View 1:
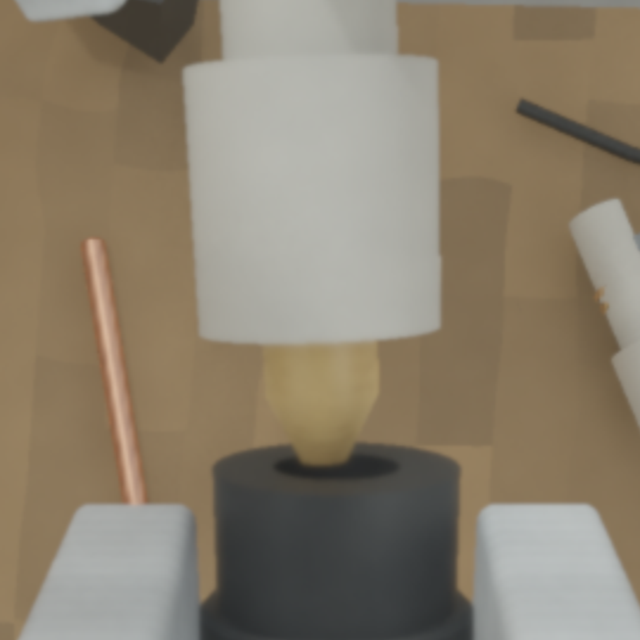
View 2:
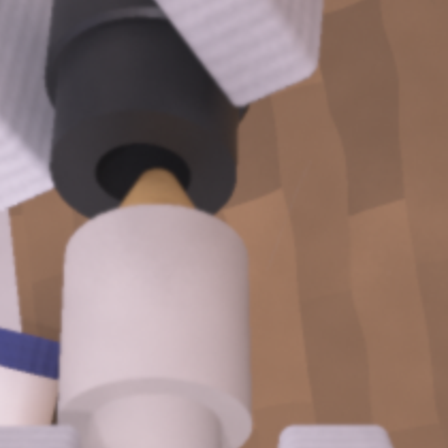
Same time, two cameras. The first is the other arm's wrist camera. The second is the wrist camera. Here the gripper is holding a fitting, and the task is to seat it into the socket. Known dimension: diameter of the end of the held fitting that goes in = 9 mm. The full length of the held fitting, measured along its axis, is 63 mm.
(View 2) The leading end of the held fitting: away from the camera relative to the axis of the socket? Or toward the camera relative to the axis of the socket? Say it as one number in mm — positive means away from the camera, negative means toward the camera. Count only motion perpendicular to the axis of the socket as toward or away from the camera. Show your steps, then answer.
View 2: tip at (157, 181), socket at (143, 175)
View 1: tip at (324, 460), socket at (336, 466)
Let g be the gap along the axis, d the offset away from view 2's camera, and s the offset to the right in view 2
s ≈ 1.6 mm
In view 2 it looks 0.4 mm out along the axis: 0.78 g + 0.63 d = 0.4
In view 1 it looks 0.5 mm out along the axis: 0.98 g + 0.17 d + 0.13 s = 0.5
Solving: g = 0.2 mm, d = 0.3 mm
Answer: +0.3

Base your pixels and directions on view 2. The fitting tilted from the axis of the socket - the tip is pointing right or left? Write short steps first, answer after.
Tip at (157, 181)
30 mm back along its center line: (154, 431)
If it were straight, that would be at (142, 430)
The difference has a component of 11.9 px right
At about 10.32 px/mm, that's 11.9 / 10.32 = 1.2 mm
Its rear end leans asin(1.2 / 30) = 2° that way, so its tip points left
Answer: left
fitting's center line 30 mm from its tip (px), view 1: (310, 59)
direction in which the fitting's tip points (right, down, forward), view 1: [0.03, 0.95, 0.32]
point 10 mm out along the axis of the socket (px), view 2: (137, 253)
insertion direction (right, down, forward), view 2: [0.04, -0.92, 0.40]
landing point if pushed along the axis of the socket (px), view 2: (157, 179)
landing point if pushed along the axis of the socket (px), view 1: (324, 462)
